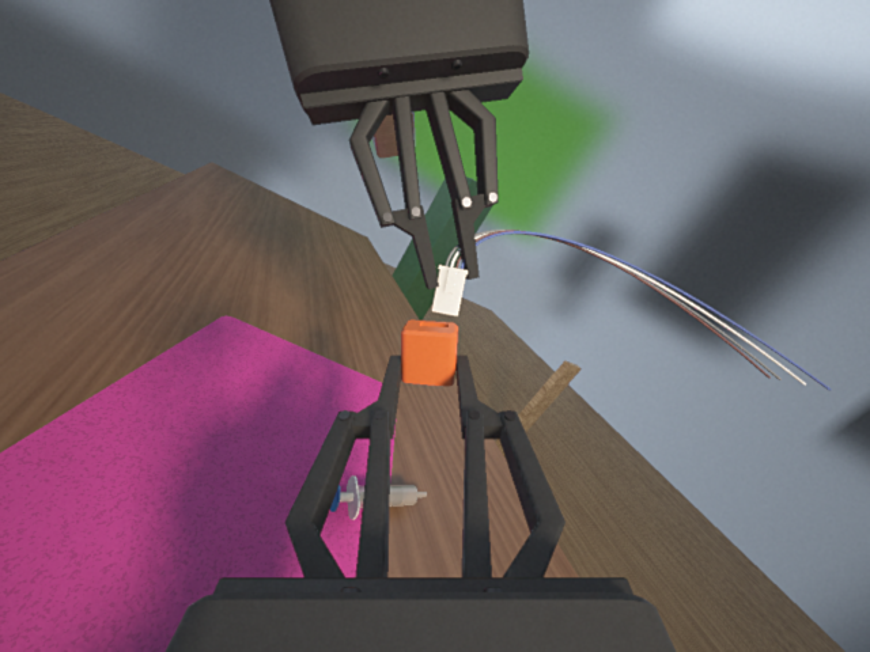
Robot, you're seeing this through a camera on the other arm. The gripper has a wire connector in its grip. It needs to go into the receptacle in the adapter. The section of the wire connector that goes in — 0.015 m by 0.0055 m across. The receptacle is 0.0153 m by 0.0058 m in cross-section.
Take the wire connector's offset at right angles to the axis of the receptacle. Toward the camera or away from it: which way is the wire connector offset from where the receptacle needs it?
Away

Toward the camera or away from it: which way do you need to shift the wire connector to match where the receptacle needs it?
Toward

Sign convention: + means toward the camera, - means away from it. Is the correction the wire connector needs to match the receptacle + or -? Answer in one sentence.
The correction is +.

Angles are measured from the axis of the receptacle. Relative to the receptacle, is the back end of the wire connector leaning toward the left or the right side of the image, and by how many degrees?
Toward the right side, 9 degrees

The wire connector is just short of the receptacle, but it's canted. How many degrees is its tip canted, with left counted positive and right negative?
+9°

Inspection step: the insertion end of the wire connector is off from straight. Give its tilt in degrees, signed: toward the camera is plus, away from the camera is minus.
18°

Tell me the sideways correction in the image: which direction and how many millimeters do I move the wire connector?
Left, 6 mm

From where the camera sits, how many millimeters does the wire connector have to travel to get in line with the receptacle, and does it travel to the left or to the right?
6 mm, to the left
